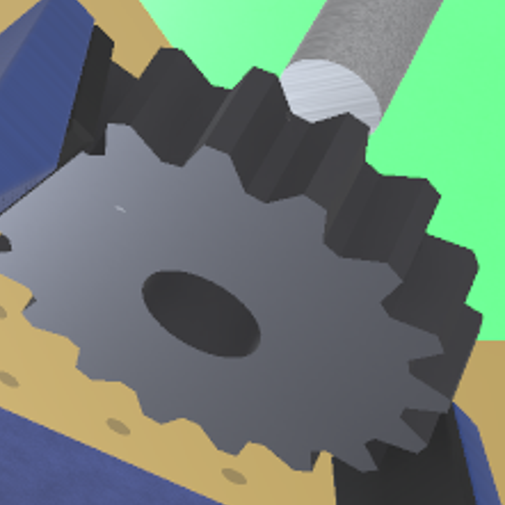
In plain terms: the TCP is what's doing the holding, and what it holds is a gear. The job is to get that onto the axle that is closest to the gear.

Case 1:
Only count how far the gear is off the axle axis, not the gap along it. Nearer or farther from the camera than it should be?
farther
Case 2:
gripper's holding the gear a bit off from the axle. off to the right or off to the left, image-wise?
to the left
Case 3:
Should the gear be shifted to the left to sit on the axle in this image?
No
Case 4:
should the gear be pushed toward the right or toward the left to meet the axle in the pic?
toward the right
